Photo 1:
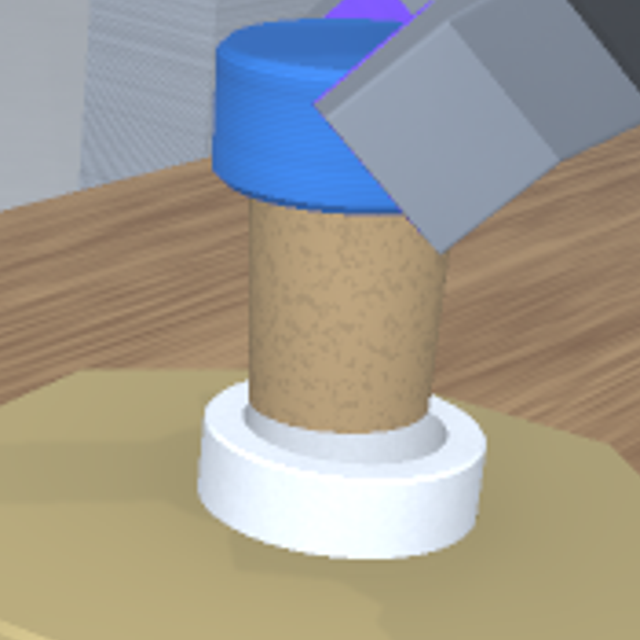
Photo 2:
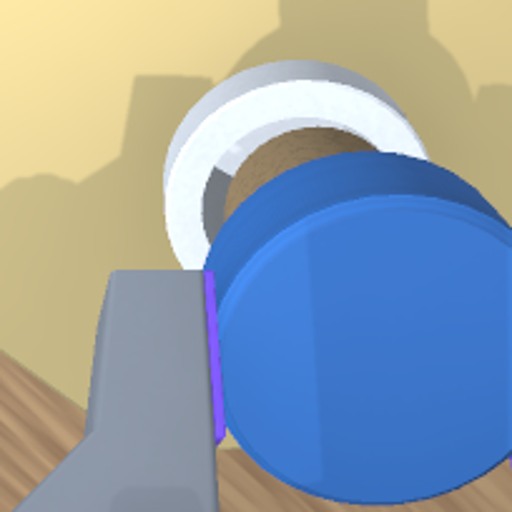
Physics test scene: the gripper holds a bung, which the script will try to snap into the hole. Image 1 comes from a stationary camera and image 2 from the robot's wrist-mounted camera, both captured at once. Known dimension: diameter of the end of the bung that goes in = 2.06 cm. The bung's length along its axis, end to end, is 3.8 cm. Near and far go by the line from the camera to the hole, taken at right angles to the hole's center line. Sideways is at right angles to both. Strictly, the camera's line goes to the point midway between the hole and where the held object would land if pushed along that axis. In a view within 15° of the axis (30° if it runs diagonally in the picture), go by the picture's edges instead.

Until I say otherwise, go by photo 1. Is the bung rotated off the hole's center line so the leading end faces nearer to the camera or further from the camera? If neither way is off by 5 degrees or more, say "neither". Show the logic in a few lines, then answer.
Leading end at [338, 401]
30 mm back along its center line: [357, 119]
If it were straight, that would be at [370, 121]
The difference has a component of 1.6 px further from the camera
At about 2.46 px/mm, that's 1.6 / 2.46 = 0.7 mm
Its back end leans asin(0.7 / 30) = 1° that way, so its leading end points nearer to the camera
Answer: neither
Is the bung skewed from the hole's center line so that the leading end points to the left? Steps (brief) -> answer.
Leading end at [338, 401]
30 mm back along its center line: [357, 119]
If it were straight, that would be at [370, 121]
The difference has a component of 13.8 px to the left
At about 10.05 px/mm, that's 13.8 / 10.05 = 1.4 mm
Its back end leans asin(1.4 / 30) = 3° that way, so its leading end points to the right
Answer: No
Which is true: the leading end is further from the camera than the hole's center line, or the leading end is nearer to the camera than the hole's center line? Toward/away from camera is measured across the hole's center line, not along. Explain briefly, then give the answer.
Photo 1: leading end at [338, 401], hole at [344, 423]
Photo 2: leading end at [312, 209], hole at [299, 208]
Let g be the gap along the axis, d the offset away from photo 1's camera, and s the offset to the right in photo 1
s ≈ -0.9 mm
In photo 1 it looks 2.2 mm out along the axis: 0.93 g + 0.37 d = 2.2
In photo 2 it looks 1.3 mm across the axis (right is positive): 0.85 d - 0.52 s = 1.3
Solving: g = 2.0 mm, d = 1.0 mm
Answer: Further
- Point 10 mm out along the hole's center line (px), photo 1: [355, 333]
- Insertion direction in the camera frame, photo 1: [-0.06, 0.92, 0.39]
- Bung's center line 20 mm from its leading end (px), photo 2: [346, 279]
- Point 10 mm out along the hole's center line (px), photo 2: [310, 244]
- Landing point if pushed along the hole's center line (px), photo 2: [309, 202]
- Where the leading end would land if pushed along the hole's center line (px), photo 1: [336, 419]
